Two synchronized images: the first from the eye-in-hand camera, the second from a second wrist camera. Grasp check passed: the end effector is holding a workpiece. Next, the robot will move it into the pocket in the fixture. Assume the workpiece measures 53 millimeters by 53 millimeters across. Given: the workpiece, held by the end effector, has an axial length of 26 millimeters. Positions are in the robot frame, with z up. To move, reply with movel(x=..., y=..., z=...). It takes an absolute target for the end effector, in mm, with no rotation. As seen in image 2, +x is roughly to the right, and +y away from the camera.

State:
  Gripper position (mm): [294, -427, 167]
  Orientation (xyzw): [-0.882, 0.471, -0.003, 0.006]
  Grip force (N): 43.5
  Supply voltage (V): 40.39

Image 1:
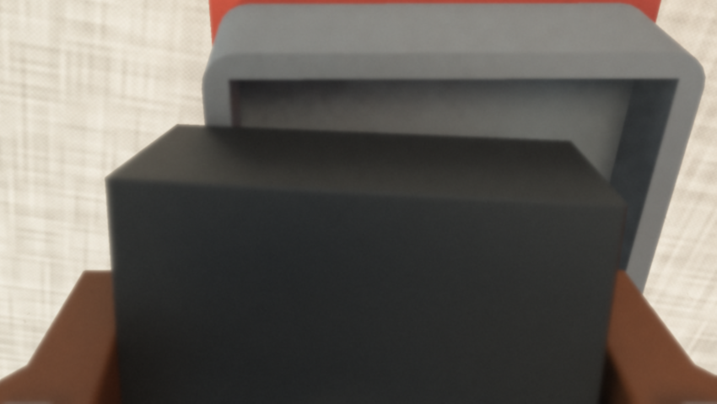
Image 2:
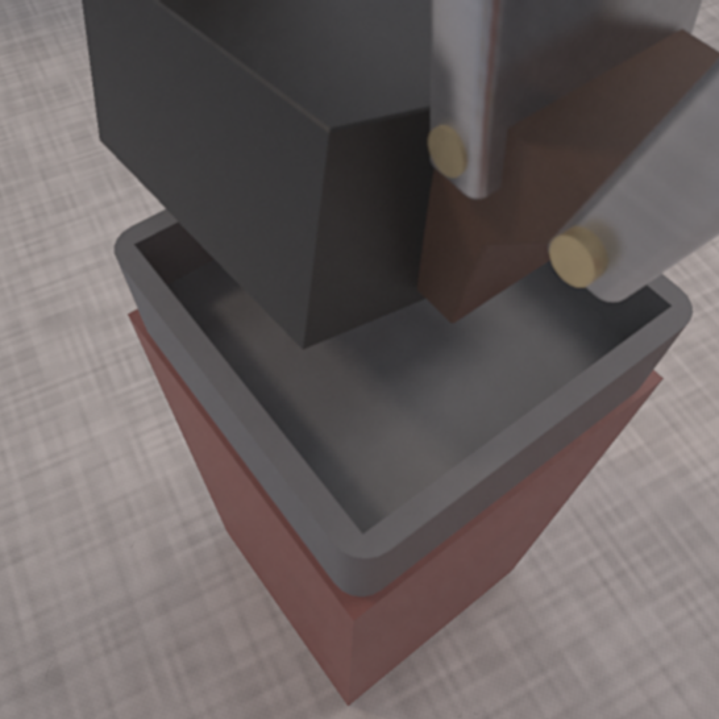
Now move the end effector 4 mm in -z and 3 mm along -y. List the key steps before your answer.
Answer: Now at [294, -427, 167]
Move by [0, -3, -4]
x: 294 + 0 = 294
y: -427 - 3 = -430
z: 167 - 4 = 163
So: movel(x=294, y=-430, z=163)
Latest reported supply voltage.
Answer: 40.39 V
